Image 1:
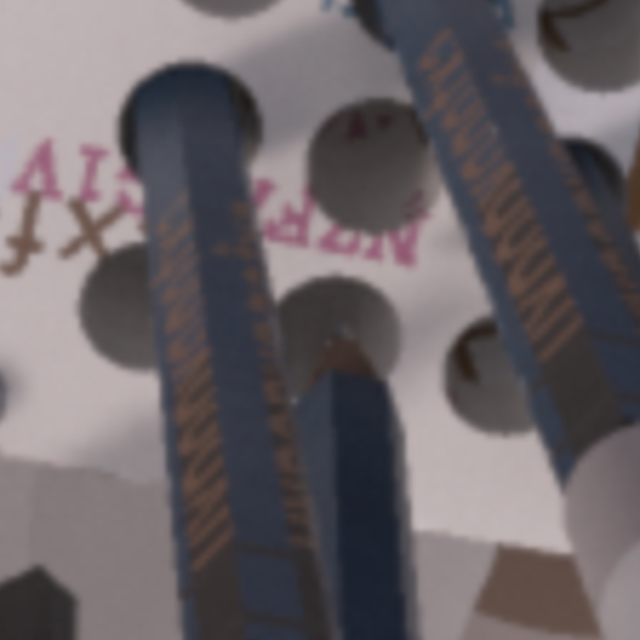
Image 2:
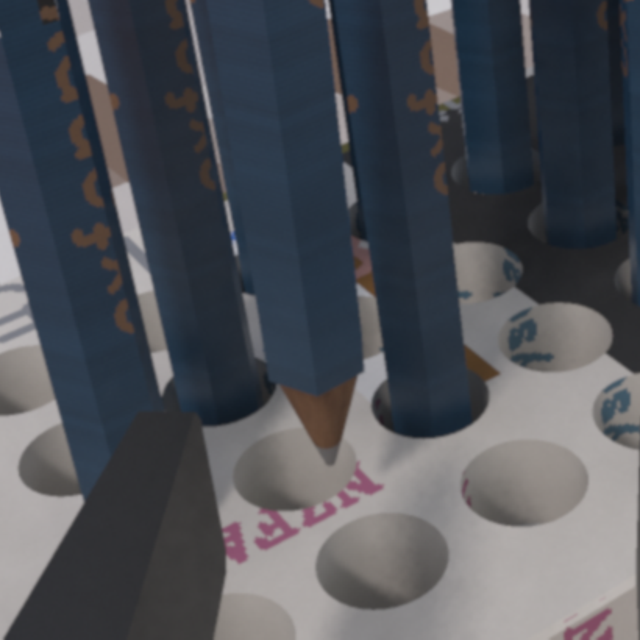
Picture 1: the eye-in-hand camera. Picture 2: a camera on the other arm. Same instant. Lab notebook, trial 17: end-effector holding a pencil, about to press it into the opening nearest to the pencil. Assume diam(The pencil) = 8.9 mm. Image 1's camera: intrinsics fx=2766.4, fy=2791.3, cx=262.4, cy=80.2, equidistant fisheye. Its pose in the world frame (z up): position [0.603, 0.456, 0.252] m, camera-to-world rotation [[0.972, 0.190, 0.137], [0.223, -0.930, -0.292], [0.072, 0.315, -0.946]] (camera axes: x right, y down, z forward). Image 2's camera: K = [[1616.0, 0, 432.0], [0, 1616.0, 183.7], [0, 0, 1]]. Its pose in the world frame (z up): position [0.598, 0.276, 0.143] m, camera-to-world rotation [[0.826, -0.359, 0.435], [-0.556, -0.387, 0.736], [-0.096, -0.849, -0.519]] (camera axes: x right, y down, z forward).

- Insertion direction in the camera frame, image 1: [-0.07, -0.31, 0.95]
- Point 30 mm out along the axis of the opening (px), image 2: (339, 280)
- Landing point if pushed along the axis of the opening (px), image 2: (343, 536)
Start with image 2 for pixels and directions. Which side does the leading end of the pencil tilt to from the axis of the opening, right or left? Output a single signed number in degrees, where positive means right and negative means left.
-1.4
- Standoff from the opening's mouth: 8.8 mm
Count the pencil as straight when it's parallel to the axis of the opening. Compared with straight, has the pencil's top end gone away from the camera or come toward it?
Toward
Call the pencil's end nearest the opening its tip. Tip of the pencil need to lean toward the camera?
Yes
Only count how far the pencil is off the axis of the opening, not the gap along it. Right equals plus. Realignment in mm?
3.1 mm
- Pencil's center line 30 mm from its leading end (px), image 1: (353, 548)
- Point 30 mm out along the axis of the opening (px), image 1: (371, 506)
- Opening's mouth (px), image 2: (382, 559)
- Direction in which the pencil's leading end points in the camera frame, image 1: [0.00, -0.43, 0.90]
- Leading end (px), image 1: (342, 329)
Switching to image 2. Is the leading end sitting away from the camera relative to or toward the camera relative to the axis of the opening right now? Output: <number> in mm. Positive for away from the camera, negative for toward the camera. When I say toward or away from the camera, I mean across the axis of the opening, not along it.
3.8
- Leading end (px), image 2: (330, 461)
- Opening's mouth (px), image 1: (332, 341)
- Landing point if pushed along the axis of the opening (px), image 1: (332, 286)
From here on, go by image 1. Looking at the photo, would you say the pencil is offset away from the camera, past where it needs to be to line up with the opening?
No
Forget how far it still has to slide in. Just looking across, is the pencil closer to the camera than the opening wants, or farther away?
closer
